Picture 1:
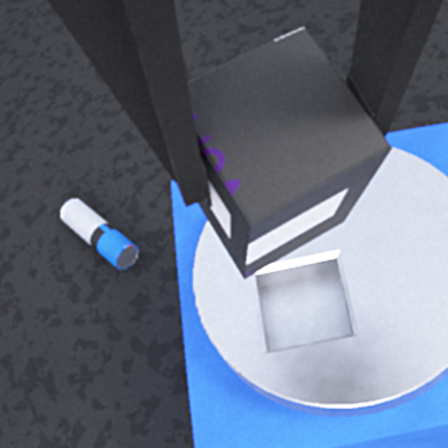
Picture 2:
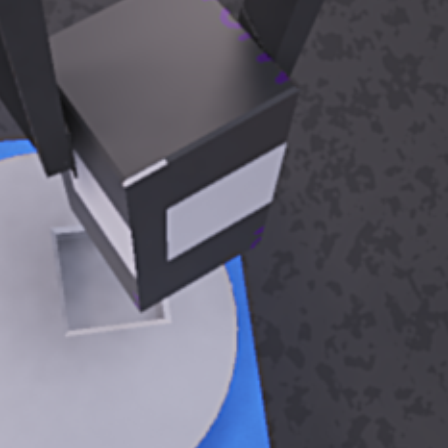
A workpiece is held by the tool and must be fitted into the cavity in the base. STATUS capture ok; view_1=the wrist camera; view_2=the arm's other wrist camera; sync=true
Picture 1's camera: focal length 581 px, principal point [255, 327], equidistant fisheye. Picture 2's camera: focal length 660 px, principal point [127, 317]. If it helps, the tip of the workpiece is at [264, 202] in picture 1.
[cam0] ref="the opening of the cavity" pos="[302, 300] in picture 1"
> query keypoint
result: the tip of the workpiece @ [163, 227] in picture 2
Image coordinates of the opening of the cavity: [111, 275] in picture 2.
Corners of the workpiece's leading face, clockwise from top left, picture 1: [188, 184], [281, 134], [340, 221], [245, 277]
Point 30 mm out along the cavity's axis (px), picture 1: [291, 265]
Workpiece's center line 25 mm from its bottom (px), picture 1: [269, 170]
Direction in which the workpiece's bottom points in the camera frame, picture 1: [-0.04, 0.11, 0.99]
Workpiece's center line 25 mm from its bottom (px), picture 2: [161, 168]
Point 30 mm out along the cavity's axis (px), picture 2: [125, 260]
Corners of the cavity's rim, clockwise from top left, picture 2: [56, 232], [152, 222], [166, 318], [69, 330]
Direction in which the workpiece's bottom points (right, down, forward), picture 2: [0.06, 0.37, 0.93]
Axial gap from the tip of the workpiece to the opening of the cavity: 70.6 mm
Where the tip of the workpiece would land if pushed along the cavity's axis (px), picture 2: [118, 273]
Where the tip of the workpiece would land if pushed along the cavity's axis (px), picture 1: [296, 303]

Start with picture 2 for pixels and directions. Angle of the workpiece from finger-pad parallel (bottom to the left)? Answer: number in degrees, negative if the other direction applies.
0

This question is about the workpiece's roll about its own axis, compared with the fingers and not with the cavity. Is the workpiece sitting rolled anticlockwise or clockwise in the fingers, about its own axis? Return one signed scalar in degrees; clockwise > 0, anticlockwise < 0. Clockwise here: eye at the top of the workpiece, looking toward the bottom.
-10

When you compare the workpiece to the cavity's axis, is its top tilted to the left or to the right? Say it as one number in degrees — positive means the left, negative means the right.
13

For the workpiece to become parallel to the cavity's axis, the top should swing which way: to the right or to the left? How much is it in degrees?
13° right

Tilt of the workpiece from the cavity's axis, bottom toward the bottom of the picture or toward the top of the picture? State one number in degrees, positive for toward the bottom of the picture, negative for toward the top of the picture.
16

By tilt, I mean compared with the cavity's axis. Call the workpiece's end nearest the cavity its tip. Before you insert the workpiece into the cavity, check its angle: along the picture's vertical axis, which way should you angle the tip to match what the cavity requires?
Up

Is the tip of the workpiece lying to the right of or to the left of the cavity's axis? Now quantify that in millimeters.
2.4 mm right

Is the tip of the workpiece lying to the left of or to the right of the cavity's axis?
Right

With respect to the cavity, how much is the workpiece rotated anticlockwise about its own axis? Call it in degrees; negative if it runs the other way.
22

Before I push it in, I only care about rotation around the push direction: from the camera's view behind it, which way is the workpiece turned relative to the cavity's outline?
Counterclockwise

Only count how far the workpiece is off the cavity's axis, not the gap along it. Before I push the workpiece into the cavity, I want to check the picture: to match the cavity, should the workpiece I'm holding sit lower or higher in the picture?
lower

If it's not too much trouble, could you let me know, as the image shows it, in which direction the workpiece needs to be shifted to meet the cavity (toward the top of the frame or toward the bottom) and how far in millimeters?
Toward the bottom of the frame, 1.0 mm

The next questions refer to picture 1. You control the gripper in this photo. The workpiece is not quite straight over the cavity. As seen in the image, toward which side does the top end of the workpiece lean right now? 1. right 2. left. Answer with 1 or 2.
1

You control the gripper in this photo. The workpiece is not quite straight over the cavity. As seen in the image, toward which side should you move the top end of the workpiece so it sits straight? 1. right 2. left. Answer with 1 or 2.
2
